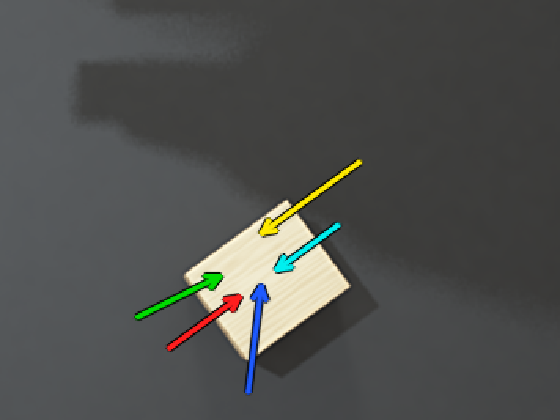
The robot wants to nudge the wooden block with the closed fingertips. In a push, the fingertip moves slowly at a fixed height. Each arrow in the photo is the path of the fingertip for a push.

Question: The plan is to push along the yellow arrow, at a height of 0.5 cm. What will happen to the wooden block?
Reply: It slides, and turns counterclockwise by about 20° (seen from above).
